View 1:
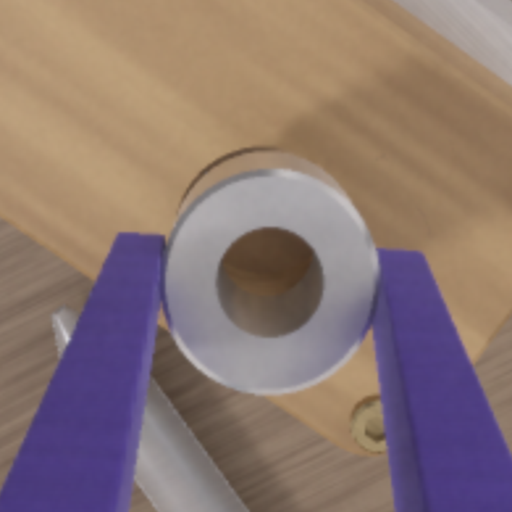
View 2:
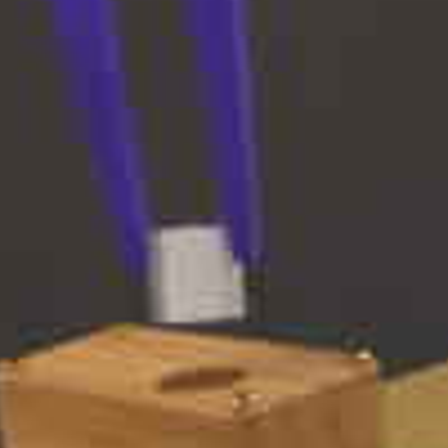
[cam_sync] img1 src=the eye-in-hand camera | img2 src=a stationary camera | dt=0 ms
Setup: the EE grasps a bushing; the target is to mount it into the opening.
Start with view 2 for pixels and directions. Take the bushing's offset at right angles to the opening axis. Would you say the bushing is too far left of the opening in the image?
No
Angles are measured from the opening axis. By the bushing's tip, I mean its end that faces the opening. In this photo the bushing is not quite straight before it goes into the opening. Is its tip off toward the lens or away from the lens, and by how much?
Toward the lens, 11°
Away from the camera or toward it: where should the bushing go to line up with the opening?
Toward it
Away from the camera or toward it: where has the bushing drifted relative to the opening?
Away from it
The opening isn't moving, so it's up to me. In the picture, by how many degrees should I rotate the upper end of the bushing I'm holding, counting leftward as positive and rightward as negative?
3°
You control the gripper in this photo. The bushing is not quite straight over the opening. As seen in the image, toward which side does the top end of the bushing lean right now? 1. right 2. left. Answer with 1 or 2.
1
